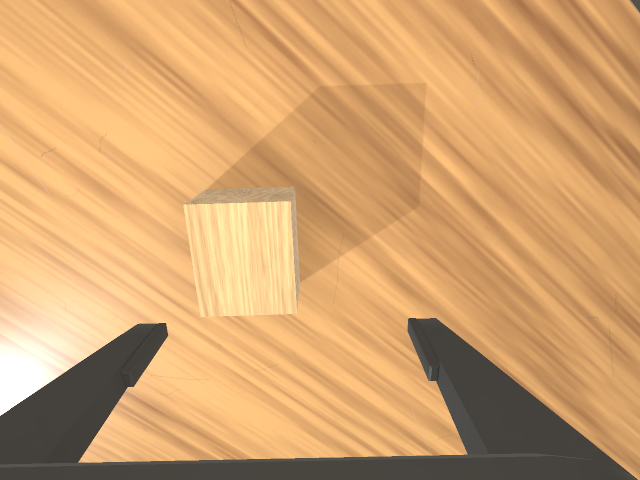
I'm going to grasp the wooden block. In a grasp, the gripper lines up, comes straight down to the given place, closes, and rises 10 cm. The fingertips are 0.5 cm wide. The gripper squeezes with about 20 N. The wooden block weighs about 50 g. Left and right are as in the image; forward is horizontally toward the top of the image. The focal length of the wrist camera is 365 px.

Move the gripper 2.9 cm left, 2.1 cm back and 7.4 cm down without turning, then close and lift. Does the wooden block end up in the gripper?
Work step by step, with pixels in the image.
Open fingertips: [172, 285] and [315, 282]
Their height above the table: 1.2 cm
Way in: clear.
The fingers overlap it by 2.2 cm from their tips.
Width at the pads: 4.5 cm
Once gripped, the pads press on it head-on.
Weight: about 50 g
Center of mass: [249, 249], 2.1 cm horizontally from the middle of where it's gripped
The pads can hold that.
Answer: Yes

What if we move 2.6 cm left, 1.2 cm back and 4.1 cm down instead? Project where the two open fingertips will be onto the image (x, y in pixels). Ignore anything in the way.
[147, 300] and [323, 297]

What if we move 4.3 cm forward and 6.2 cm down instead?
[209, 163] and [381, 160]
